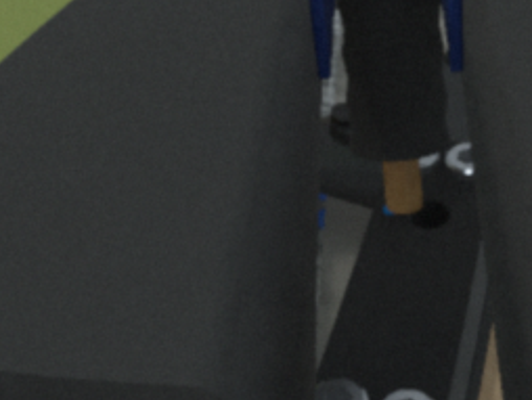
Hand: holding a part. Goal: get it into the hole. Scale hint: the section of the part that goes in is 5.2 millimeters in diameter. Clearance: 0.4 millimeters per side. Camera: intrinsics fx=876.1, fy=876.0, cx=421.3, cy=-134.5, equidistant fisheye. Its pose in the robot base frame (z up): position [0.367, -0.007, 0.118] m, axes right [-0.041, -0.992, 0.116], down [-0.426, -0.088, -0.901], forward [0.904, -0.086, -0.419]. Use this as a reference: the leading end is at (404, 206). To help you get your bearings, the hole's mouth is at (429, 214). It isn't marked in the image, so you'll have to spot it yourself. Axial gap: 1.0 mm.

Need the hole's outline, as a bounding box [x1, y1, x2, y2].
[409, 200, 450, 229]
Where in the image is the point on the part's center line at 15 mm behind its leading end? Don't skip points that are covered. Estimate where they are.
(397, 109)
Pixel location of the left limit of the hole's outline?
(409, 215)
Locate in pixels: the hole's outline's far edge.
(428, 200)
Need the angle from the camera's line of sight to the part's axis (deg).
66 deg
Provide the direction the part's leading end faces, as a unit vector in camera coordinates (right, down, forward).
[0.06, 1.00, 0.04]
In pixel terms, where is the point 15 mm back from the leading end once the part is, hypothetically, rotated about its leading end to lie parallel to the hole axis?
(399, 129)
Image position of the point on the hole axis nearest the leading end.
(429, 209)
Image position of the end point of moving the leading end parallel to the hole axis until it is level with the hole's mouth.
(404, 211)
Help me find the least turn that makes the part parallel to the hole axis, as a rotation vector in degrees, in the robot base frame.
[1, -21, 3]
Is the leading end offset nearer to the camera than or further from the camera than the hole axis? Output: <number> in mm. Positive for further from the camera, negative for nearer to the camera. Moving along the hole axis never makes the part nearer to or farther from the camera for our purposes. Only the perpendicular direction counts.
0.9
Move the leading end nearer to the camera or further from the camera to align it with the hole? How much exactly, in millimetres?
nearer, 0.9 mm
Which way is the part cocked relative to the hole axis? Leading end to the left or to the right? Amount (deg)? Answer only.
right, 1 deg
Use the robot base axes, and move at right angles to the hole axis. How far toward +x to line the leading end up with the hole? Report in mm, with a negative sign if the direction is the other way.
-0.8
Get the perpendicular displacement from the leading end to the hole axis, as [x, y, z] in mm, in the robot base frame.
[-0.8, -3.5, 0.6]
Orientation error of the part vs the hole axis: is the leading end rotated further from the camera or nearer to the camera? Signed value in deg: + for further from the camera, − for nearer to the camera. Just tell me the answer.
-21
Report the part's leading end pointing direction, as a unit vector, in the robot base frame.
[-0.40, -0.15, -0.91]
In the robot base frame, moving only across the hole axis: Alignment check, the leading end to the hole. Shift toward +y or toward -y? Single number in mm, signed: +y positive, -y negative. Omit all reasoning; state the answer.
-3.5
